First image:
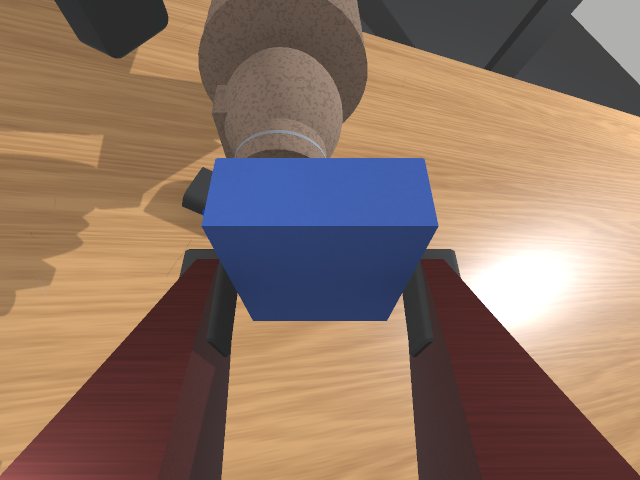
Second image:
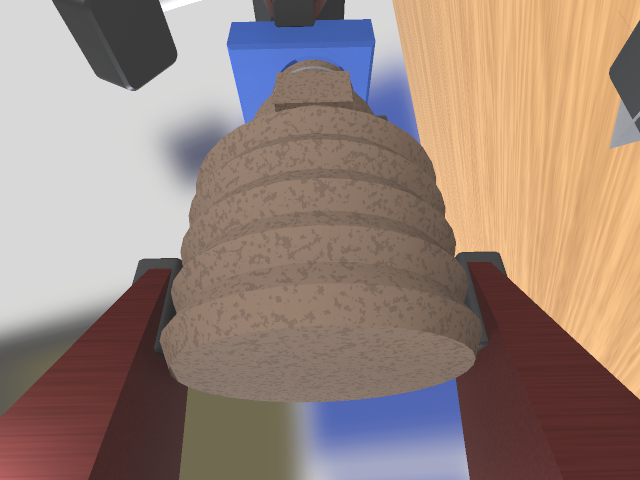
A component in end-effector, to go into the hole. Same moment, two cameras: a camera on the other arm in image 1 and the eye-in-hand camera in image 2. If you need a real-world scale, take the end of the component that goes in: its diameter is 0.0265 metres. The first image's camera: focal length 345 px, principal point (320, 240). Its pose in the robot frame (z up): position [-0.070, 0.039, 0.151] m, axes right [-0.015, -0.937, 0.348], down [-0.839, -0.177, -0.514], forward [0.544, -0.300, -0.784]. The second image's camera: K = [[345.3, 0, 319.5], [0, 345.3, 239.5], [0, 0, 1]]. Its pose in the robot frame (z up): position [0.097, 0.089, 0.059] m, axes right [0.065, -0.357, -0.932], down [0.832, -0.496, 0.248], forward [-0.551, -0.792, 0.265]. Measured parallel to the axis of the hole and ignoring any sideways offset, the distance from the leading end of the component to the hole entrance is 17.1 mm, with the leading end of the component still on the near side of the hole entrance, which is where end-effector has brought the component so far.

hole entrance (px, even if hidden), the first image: (314, 234)
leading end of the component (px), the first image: (280, 182)
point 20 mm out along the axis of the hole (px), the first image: (315, 174)
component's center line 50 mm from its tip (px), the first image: (285, 74)
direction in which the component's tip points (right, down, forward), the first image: [0.03, 0.86, -0.52]
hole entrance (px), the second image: (313, 92)
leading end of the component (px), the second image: (313, 97)
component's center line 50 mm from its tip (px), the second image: (317, 219)
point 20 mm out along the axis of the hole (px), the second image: (313, 127)
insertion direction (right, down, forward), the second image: [-0.02, -0.84, 0.54]
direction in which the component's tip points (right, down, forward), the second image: [-0.03, -0.83, 0.56]
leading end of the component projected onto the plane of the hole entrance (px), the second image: (312, 67)
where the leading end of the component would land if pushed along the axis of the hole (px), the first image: (276, 234)
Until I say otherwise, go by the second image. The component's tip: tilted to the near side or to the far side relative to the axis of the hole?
far side
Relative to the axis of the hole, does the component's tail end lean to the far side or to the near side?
near side
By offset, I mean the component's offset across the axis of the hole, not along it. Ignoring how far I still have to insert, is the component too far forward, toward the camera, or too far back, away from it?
It's too far forward.
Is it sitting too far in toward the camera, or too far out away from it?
Too far in toward the camera
